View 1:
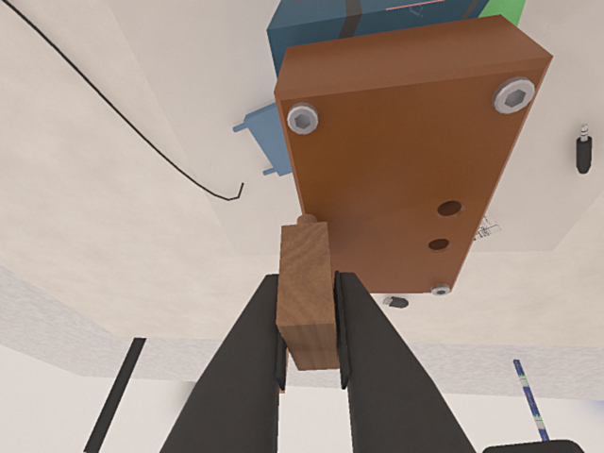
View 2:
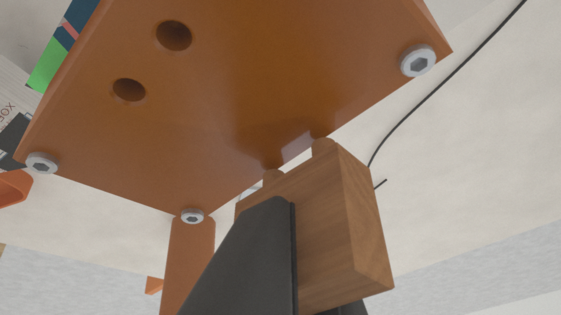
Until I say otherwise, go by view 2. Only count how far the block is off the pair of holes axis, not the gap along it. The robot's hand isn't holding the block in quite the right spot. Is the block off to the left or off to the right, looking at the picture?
It's off to the right.
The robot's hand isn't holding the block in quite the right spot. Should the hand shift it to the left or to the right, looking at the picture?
It should shift it to the left.
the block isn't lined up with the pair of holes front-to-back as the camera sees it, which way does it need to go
forward, toward the camera
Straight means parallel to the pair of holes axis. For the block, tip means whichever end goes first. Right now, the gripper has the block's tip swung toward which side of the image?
Right
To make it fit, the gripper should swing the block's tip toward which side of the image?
Left
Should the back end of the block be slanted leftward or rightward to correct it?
It should be slanted rightward.
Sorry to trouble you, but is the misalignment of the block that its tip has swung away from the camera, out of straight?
Yes
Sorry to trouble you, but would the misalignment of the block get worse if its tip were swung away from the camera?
Yes
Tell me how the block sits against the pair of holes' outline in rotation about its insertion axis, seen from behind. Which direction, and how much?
Clockwise, 2 degrees
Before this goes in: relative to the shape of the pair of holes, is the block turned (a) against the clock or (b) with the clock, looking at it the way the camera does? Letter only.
b
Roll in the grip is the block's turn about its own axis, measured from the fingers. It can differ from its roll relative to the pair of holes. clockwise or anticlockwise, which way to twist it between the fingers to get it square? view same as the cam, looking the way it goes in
clockwise
